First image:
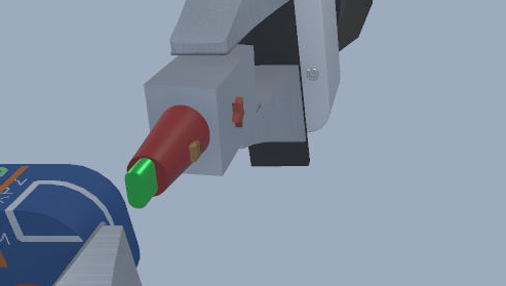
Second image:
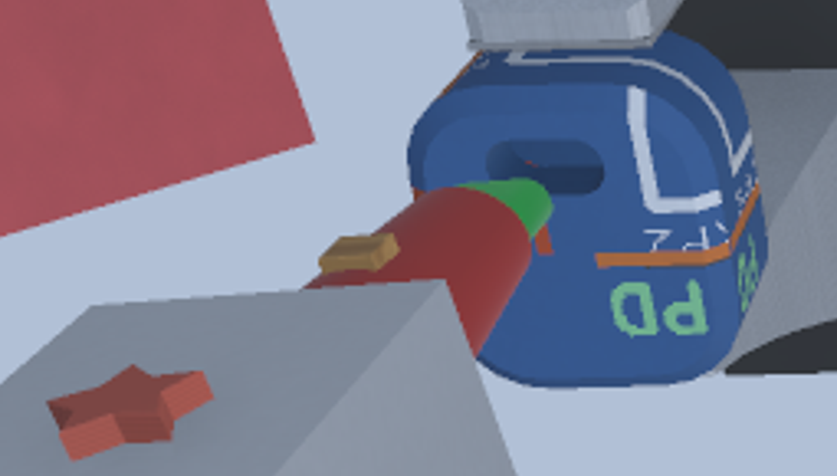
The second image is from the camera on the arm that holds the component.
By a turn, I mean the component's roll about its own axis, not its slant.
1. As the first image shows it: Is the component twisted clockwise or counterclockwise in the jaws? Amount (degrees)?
Clockwise, 5°
